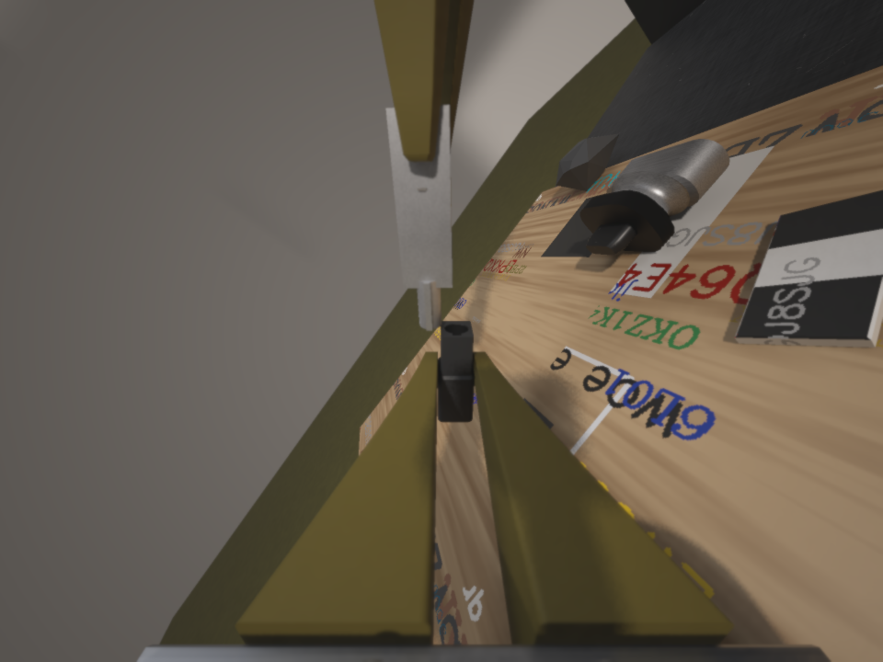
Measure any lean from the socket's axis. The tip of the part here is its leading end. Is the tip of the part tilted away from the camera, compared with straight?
Yes
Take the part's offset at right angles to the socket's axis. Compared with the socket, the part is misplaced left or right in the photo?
Left
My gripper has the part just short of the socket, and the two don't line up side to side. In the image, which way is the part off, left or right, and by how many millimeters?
Left, 11.9 mm
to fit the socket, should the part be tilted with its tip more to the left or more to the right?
left
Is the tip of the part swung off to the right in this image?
Yes.
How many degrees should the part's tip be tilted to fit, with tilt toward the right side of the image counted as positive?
-1.9°
